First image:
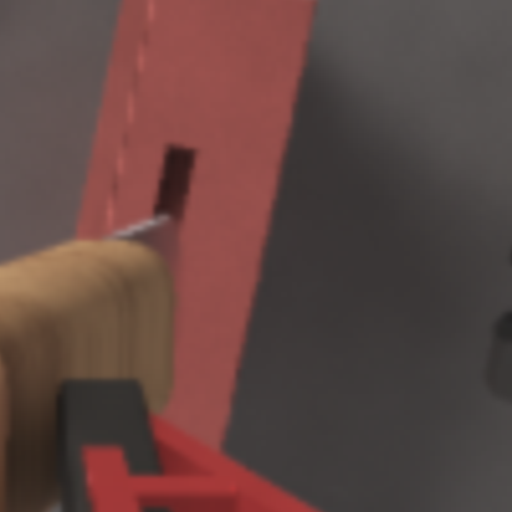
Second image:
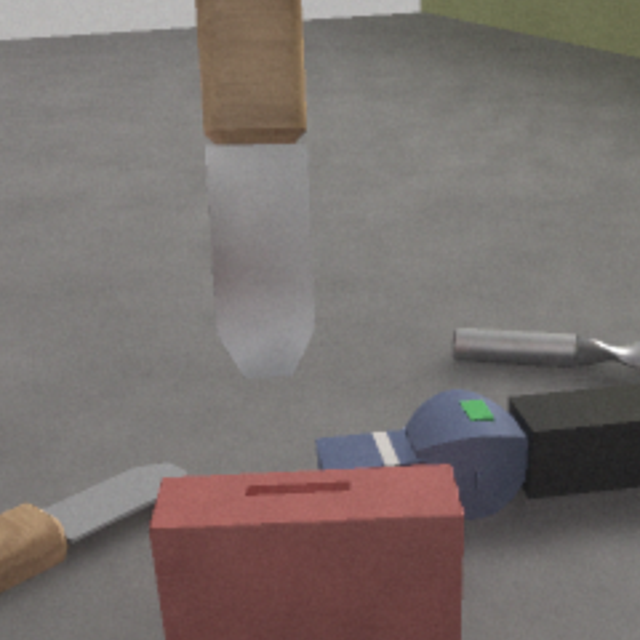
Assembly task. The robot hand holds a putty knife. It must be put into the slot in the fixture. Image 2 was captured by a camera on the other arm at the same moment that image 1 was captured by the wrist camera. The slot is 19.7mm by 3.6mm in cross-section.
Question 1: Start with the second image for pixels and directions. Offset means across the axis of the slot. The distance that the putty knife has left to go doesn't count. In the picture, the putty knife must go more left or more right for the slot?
More right
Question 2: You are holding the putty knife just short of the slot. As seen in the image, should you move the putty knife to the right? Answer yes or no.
Yes
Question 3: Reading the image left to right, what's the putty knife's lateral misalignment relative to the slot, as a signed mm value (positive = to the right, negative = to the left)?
-4.0 mm
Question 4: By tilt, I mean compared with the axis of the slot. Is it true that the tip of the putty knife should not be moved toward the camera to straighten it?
Yes
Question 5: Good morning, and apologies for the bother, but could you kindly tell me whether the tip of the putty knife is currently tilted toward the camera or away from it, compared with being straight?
Toward
